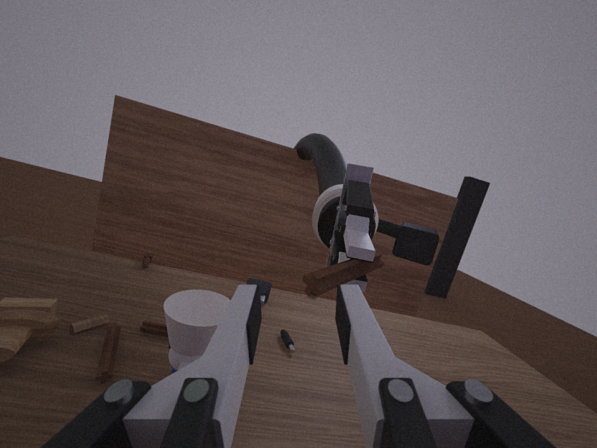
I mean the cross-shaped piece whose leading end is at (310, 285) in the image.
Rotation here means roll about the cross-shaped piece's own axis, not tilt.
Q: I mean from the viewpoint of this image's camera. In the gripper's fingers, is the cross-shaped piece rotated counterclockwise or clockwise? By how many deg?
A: 15.9 degrees clockwise
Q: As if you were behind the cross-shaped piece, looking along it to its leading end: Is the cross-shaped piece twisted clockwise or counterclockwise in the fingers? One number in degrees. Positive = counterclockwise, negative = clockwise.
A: +15.9
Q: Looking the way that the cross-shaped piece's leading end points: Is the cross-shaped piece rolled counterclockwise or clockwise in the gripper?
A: Counterclockwise
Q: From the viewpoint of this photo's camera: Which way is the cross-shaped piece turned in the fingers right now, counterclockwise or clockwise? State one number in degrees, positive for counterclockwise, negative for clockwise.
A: -15.9
